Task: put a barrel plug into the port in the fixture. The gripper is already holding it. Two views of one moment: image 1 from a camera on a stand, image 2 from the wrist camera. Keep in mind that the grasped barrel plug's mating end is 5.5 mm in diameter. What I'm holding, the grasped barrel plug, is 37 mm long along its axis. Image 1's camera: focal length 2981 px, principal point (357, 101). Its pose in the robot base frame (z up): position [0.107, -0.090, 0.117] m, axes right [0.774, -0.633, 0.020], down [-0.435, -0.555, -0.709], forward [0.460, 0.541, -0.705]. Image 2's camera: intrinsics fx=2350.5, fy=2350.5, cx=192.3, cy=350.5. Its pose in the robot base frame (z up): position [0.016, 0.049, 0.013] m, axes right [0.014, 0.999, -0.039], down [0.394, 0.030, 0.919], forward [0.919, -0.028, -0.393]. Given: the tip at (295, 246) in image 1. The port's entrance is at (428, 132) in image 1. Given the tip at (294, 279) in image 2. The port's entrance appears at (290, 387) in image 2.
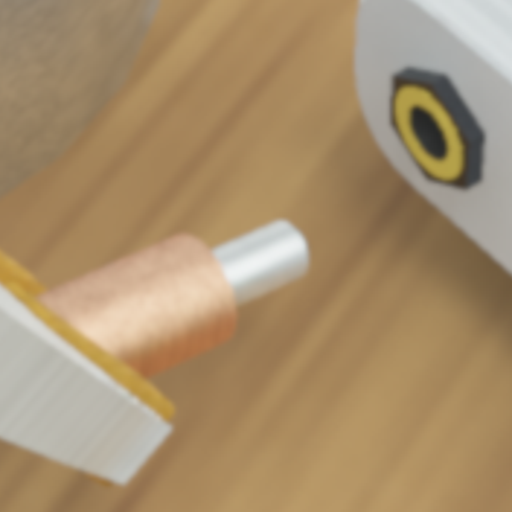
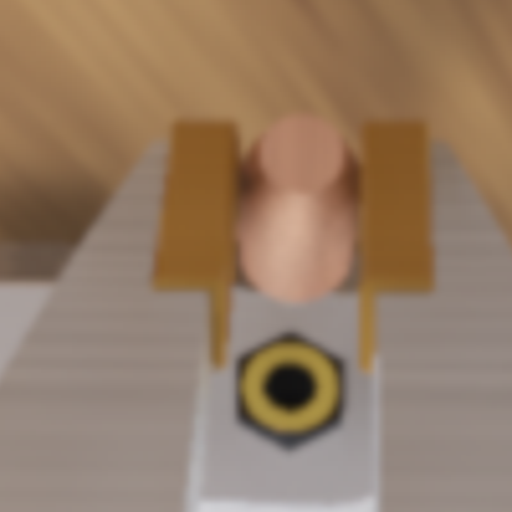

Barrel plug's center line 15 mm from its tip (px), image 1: (163, 305)
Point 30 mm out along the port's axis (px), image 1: (166, 284)
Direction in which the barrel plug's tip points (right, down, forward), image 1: [0.76, -0.32, 0.57]
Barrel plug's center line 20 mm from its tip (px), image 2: (298, 217)
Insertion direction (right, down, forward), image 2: [0.01, 0.39, 0.92]
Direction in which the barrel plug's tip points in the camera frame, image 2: [0.02, 0.24, 0.97]
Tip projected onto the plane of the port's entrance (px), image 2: (290, 344)
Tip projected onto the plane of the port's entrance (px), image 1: (427, 169)
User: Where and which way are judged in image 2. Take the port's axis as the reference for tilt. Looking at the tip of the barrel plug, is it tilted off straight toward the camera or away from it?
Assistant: Away
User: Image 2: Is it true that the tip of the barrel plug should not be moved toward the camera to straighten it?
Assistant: No
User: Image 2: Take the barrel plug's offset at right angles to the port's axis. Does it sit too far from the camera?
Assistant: Yes.
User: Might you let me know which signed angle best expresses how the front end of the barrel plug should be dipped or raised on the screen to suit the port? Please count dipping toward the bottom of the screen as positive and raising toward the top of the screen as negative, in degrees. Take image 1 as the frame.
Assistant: -5°
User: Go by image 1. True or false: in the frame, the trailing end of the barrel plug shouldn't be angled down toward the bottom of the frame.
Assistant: False
